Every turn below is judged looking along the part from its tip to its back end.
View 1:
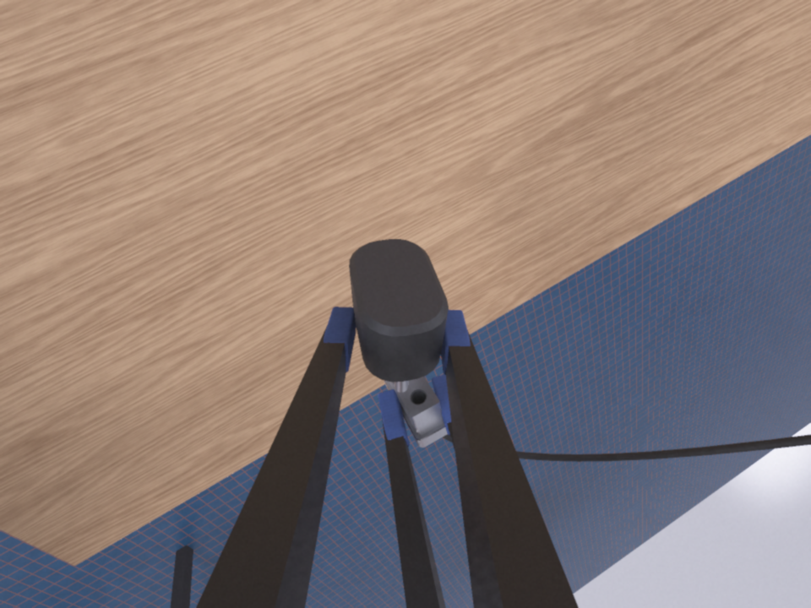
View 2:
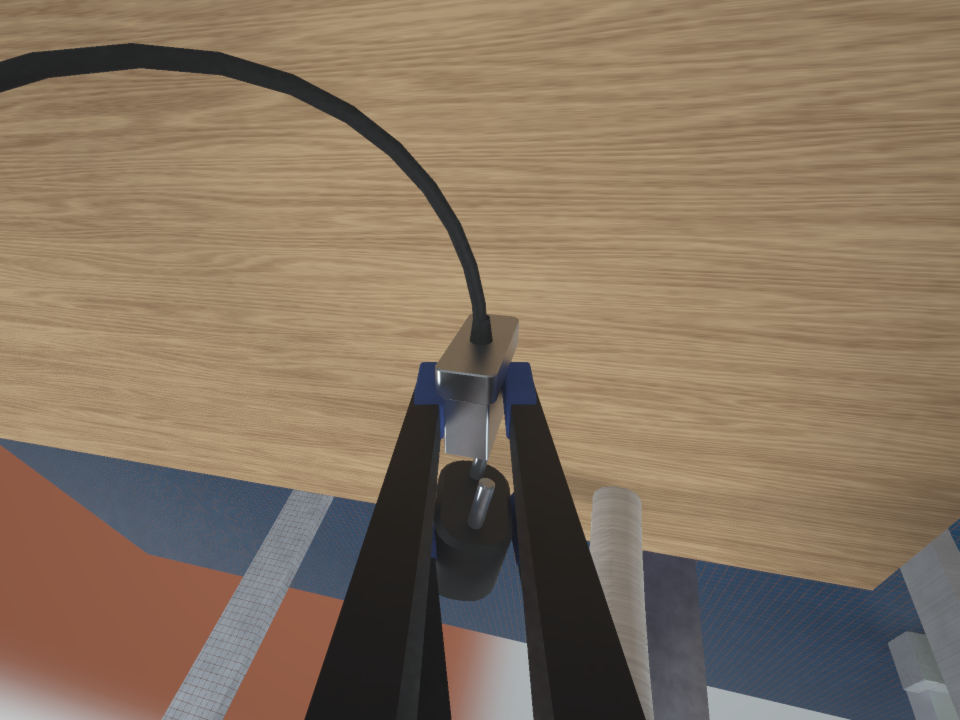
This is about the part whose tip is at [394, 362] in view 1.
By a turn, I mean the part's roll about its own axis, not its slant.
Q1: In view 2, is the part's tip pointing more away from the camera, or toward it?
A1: toward
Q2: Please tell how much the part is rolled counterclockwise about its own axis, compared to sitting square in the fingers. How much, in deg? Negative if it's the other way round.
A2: -14
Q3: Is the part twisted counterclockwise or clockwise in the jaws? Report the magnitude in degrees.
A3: clockwise, 14°
